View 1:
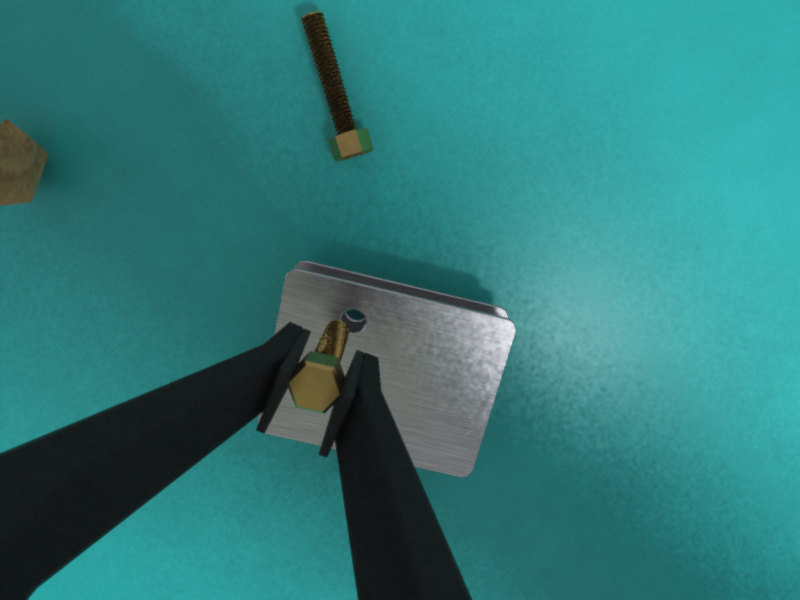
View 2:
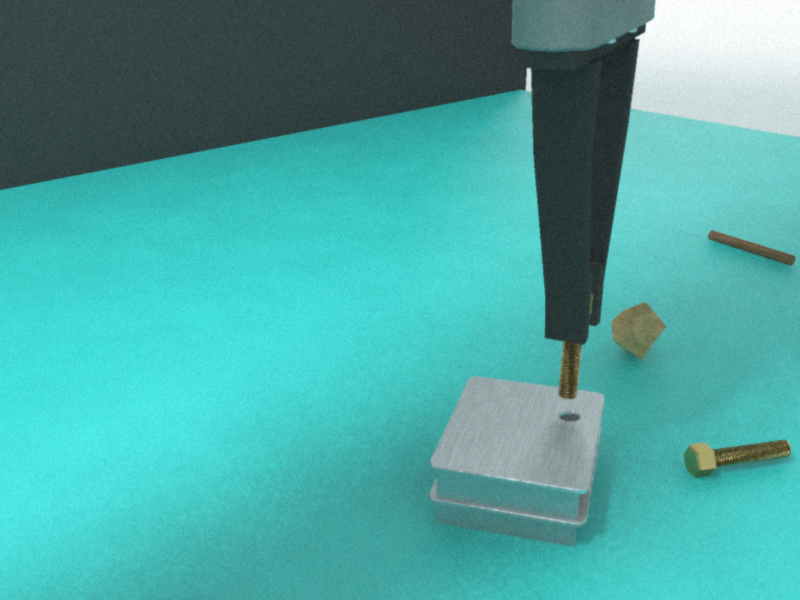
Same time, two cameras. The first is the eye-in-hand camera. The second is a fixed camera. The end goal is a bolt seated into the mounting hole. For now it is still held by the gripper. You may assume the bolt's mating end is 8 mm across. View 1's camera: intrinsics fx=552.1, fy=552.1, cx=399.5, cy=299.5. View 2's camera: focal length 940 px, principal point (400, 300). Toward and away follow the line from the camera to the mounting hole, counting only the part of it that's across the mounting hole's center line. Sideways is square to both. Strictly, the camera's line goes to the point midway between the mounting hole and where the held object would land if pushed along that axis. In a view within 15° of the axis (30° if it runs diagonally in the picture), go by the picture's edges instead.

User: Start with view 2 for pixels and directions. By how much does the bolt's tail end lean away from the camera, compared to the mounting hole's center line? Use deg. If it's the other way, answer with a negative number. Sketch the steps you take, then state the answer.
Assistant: If it were straight, the bolt would be seen about 62° from end-on
It's seen about 62° from end-on
Its tail end leans 62 - 62 = 0°
Answer: 0
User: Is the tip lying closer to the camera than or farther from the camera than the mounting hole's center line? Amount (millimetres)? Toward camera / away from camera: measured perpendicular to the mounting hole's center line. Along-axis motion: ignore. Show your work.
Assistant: View 2: tip at (567, 395), mounting hole at (569, 416)
View 1: tip at (337, 331), mounting hole at (352, 321)
Let g be the gap along the axis, d the offset away from view 2's camera, and s the offset to the right in view 2
s ≈ -1.6 mm
In view 2 it looks 8.5 mm out along the axis: 0.87 g + 0.49 d = 8.5
In view 1 it looks -3.8 mm across the axis (right is positive): -0.99 d - 0.16 s = -3.8
Solving: g = 7.5 mm, d = 4.1 mm
Answer: farther, 4.1 mm
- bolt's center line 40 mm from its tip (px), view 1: (318, 378)
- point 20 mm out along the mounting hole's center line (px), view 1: (346, 341)
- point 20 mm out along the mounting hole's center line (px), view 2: (573, 374)
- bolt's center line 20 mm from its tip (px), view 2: (571, 353)
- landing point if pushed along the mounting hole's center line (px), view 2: (566, 411)
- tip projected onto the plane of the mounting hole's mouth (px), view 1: (340, 324)
